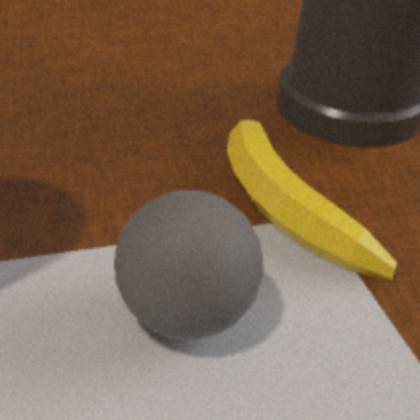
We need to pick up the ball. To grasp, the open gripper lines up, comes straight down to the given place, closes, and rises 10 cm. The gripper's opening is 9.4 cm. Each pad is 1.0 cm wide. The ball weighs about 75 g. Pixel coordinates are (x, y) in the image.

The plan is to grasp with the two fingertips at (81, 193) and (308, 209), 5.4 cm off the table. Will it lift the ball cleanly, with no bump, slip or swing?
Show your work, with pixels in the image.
Way in: clear.
The fingers overlap it by 0.7 cm from their tips.
They meet a corner or a slope.
That's too steep for friction to hold.
Answer: No
